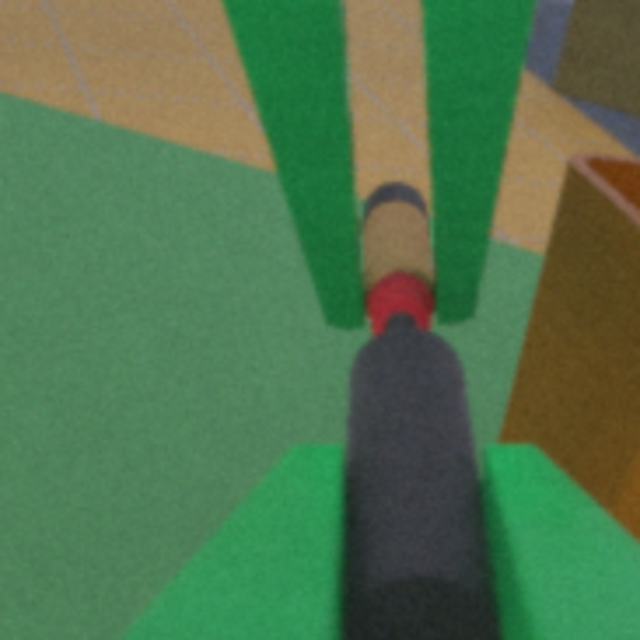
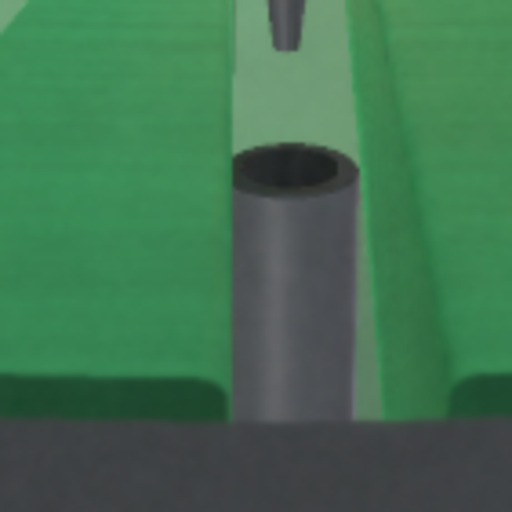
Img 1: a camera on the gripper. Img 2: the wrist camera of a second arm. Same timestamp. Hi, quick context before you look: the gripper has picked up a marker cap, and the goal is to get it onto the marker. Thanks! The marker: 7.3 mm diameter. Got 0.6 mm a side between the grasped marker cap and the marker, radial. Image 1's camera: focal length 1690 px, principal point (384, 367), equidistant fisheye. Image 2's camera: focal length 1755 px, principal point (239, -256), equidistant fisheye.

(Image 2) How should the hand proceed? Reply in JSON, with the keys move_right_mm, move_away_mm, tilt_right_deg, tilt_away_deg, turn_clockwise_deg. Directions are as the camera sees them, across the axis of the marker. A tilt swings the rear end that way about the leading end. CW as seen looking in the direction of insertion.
{"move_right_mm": -0.3, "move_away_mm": -0.1, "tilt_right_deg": 0, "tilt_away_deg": 0, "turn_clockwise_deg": 0}
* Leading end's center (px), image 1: (406, 380)
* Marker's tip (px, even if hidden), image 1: (402, 343)
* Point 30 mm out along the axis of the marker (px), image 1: (407, 454)
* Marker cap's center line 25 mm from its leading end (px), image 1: (412, 481)
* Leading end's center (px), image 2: (290, 167)
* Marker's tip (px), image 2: (286, 47)
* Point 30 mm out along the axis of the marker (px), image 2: (287, 364)
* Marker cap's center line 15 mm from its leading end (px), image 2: (290, 323)
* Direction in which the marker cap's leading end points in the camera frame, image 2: [-0.01, -0.99, -0.16]
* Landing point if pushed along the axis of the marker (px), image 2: (289, 47)
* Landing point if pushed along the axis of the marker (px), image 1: (404, 344)
